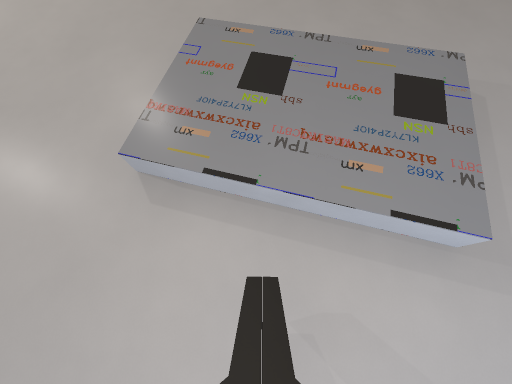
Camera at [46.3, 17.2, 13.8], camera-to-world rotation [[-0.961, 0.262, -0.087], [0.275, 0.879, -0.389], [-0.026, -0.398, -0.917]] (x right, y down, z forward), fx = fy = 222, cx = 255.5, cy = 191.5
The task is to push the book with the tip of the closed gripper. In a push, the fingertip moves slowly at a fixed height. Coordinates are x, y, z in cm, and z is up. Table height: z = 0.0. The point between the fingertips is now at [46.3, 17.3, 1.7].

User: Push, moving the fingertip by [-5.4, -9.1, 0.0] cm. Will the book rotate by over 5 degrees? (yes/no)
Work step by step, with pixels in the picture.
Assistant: The push goes from [262, 290] to [300, 125].
In the picture, it goes mostly up.
The center of mass is at [303, 111]. Projected to the push's height, it's at [305, 105].
The push's line passes through the center of mass.
Pushing up, through the center of mass, slides it with almost no turn.
Answer: no

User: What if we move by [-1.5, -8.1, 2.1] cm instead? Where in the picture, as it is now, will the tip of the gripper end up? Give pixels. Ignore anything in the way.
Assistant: [246, 131]
